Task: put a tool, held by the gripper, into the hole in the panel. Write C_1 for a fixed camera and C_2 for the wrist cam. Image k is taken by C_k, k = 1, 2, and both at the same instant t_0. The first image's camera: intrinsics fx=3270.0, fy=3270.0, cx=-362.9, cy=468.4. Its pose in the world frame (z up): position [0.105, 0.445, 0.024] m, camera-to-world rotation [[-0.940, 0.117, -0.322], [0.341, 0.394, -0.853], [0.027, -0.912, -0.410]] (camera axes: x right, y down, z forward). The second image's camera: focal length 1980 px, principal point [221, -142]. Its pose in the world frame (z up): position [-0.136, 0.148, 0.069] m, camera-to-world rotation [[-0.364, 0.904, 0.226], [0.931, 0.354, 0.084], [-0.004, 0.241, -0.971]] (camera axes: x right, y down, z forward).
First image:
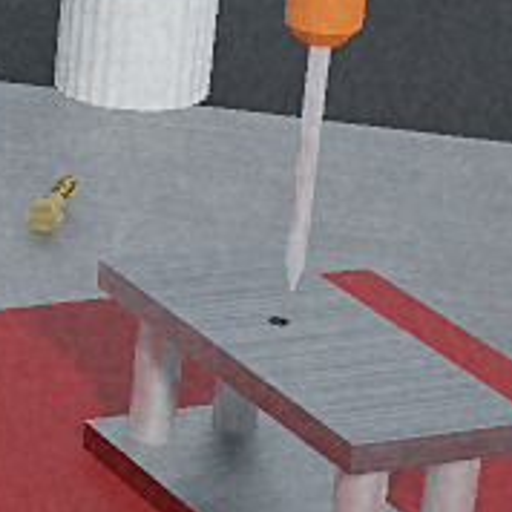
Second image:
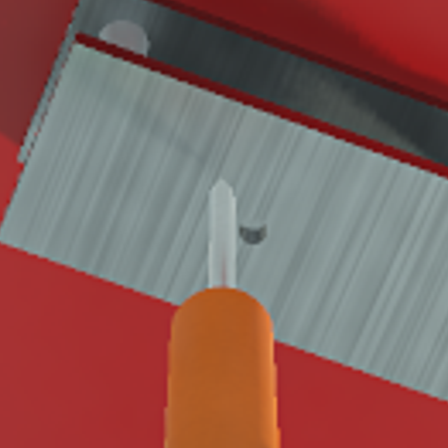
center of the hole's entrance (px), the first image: [278, 321]
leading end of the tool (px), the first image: [291, 291]
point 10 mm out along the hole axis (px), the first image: [289, 229]
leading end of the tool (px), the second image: [221, 180]
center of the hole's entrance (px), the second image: [253, 231]
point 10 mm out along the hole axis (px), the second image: [254, 280]
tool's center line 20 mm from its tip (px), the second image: [221, 281]
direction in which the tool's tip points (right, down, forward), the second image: [0.00, -0.25, 0.97]
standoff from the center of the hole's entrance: 1.1 mm
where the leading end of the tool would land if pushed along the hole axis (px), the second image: [221, 175]
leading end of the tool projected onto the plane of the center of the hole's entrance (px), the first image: [290, 301]
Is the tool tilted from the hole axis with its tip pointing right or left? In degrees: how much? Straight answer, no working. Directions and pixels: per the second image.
0°
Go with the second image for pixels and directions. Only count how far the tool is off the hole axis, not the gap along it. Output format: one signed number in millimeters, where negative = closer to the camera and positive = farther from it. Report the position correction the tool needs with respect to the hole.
5.5
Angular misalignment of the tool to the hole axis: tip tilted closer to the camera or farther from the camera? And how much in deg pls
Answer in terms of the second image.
0°
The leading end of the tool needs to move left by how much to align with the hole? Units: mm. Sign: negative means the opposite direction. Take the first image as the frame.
0.9
